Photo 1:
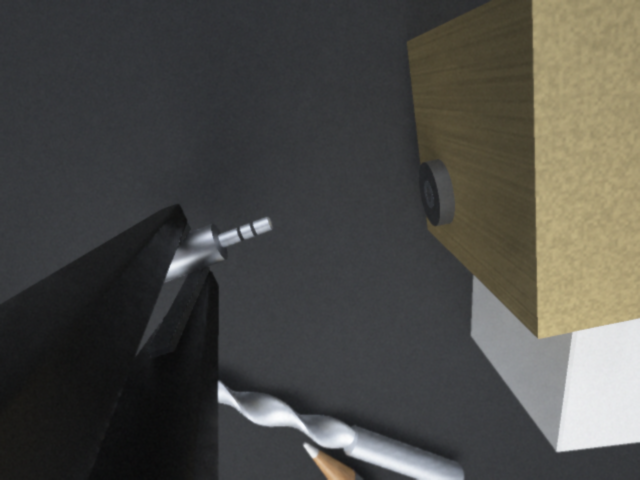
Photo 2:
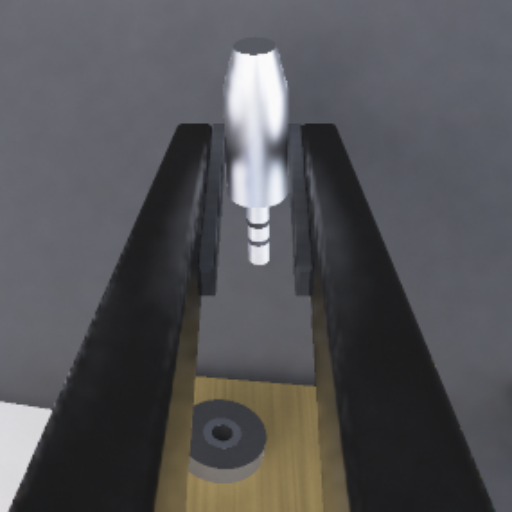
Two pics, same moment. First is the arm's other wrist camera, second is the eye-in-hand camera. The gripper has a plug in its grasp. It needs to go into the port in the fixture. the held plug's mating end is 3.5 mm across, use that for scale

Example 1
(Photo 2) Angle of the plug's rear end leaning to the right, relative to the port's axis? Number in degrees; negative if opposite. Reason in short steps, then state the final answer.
Leading end at (259, 260)
30 mm back along its center line: (255, 102)
If it were straight, that would be at (284, 100)
The difference has a component of 28.0 px to the left
At about 6.6 px/mm, that's 28.0 / 6.6 = 4.2 mm
Its rear end leans asin(4.2 / 30) = 8° that way, so its leading end points to the right
Final answer: -8

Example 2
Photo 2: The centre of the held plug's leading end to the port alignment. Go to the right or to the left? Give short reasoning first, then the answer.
Leading end at (259, 260), port at (222, 432)
Gap along the axis ≈ 40.8 mm
Pushed straight in, it lands at (230, 439)
Its miss has a component of 9.4 px to the right
Scale that way ≈ 5.39 px/mm
Offset = 9.4 / 5.39 = 1.7 mm
Final answer: Left

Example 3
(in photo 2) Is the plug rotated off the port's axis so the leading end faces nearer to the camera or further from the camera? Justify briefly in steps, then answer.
Leading end at (259, 260)
30 mm back along its center line: (255, 102)
If it were straight, that would be at (284, 100)
The difference has a component of 4.4 px nearer to the camera
At about 2.86 px/mm, that's 4.4 / 2.86 = 1.5 mm
Its rear end leans asin(1.5 / 30) = 3° that way, so its leading end points further from the camera
Final answer: Further

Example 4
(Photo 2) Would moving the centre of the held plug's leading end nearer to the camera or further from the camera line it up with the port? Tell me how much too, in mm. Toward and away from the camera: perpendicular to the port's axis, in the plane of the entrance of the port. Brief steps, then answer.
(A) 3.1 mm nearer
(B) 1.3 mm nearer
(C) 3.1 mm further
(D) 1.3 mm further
Photo 2: leading end at (259, 260), port at (222, 432)
Photo 1: leading end at (271, 222), port at (428, 194)
Let g be the gap along the axis, d the offset away from photo 2's camera, and s the offset to the right in photo 2
s ≈ 1.7 mm
In photo 2 it looks 27.3 mm out along the axis: 0.69 g + 0.72 d - 0.01 s = 27.3
In photo 1 it looks 38.8 mm out along the axis: 0.96 g + 0.24 d - 0.1 s = 38.8
Solving: g = 40.9 mm, d = -1.3 mm
Final answer: D

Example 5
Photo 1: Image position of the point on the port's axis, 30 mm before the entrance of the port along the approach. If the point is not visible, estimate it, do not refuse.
(314, 218)

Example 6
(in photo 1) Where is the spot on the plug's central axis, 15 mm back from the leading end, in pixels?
(215, 243)

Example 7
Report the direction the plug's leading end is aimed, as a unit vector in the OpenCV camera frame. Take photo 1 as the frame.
[0.94, -0.35, -0.02]

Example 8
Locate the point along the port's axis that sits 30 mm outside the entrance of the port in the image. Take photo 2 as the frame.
(241, 305)

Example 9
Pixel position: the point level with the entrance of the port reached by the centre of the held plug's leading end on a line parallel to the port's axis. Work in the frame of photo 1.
(430, 189)
